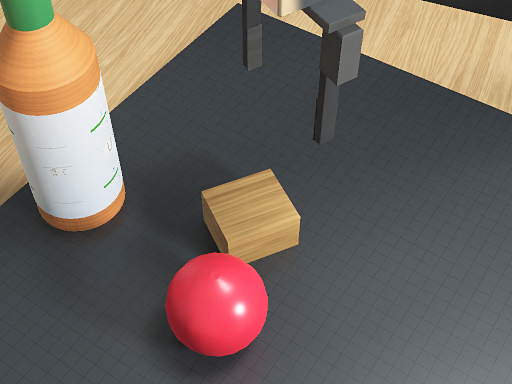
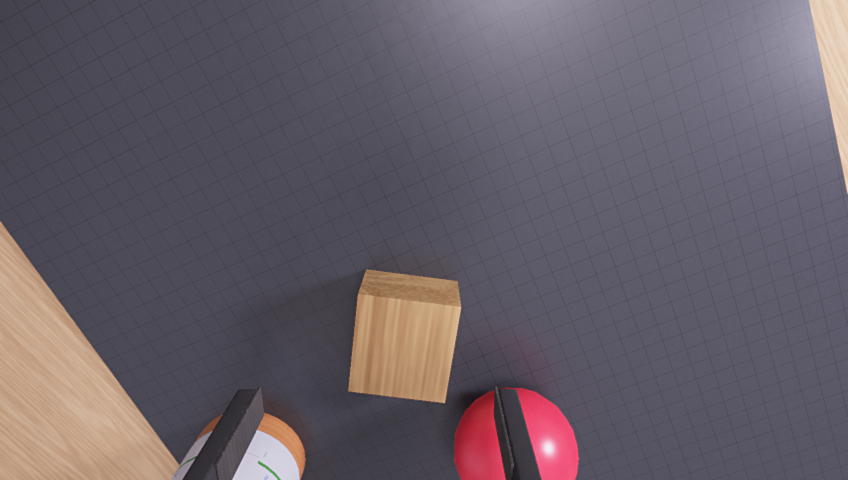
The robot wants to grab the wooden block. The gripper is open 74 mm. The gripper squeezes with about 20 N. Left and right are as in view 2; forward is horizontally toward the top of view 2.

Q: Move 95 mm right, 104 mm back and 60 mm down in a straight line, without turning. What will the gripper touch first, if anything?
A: The ball
